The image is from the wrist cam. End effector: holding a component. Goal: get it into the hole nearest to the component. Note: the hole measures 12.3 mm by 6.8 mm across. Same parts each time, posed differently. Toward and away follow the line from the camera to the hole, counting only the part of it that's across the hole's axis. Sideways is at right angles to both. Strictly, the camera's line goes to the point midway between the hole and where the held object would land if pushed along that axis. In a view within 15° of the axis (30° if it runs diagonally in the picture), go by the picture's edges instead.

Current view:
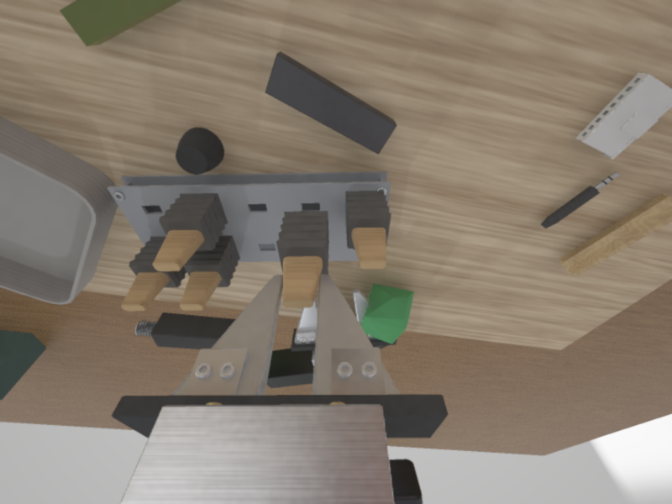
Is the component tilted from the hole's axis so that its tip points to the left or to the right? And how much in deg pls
0°

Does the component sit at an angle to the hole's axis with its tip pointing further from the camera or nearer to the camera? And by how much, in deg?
0°

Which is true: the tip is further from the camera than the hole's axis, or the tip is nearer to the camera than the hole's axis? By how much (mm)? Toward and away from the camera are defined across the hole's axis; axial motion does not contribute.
2 mm nearer
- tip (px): (309, 214)
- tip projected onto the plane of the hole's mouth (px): (310, 204)

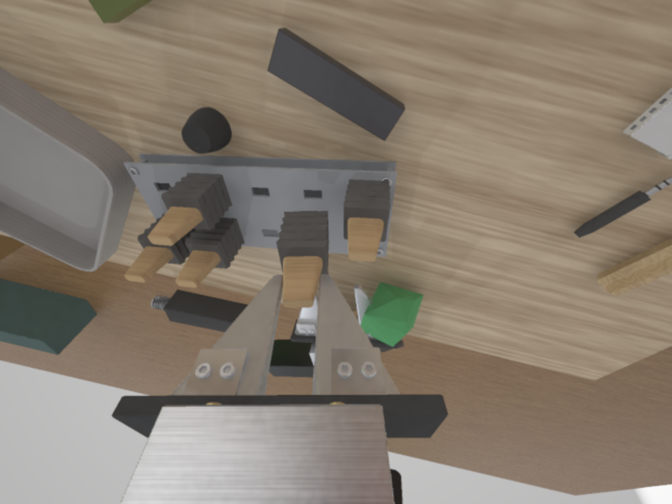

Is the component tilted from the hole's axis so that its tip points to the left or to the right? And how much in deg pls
8° left

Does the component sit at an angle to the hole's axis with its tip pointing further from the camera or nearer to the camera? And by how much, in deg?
3° further

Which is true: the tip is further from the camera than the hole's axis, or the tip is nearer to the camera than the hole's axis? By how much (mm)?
7 mm further
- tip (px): (309, 214)
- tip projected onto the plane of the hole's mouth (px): (313, 204)

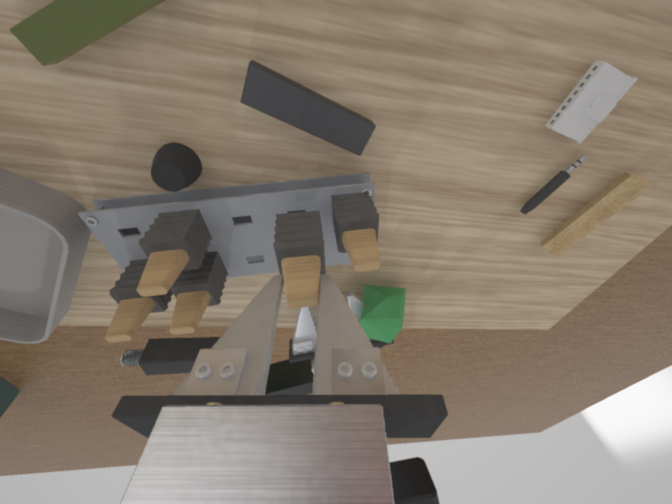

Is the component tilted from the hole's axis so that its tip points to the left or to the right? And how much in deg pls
1° left

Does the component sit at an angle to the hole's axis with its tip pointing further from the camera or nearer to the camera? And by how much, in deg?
0°

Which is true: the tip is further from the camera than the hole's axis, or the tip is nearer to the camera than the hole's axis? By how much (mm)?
3 mm nearer
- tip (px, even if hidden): (299, 215)
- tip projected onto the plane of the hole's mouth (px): (299, 210)

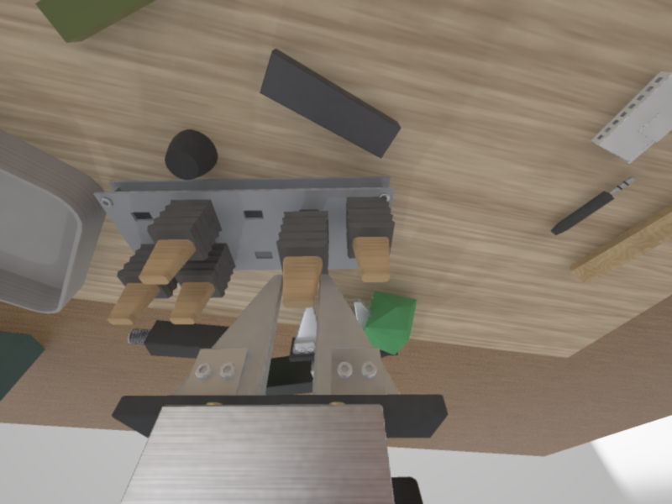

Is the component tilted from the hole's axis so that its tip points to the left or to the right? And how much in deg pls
0°

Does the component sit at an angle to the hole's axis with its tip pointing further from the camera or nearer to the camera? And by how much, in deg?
0°

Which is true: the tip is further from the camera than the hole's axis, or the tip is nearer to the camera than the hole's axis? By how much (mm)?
0 mm
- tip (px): (309, 214)
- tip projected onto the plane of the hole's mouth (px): (309, 214)

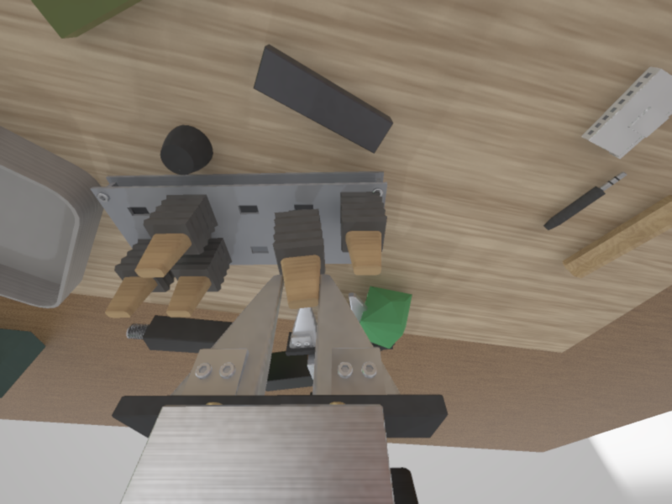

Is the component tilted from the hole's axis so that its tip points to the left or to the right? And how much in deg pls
8° left

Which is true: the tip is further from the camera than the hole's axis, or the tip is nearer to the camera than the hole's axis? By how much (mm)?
1 mm further
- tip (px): (298, 213)
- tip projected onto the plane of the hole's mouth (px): (298, 209)

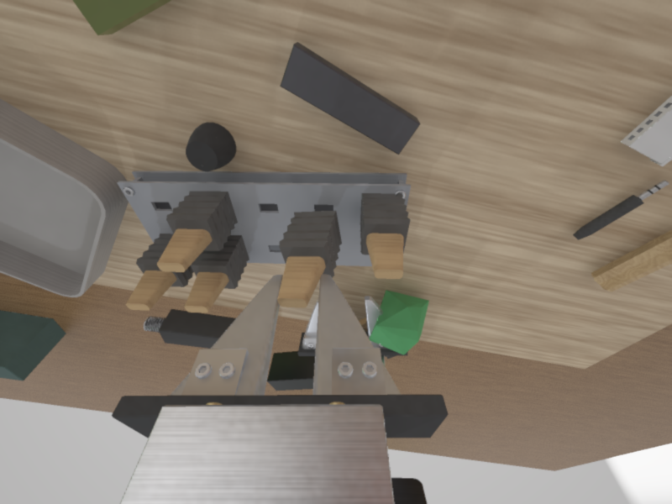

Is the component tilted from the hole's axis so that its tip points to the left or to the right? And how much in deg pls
6° right

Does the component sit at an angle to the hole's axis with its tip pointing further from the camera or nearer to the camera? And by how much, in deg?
1° nearer

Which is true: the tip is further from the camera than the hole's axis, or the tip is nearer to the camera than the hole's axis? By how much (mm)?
2 mm further
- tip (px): (323, 214)
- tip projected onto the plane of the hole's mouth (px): (324, 211)
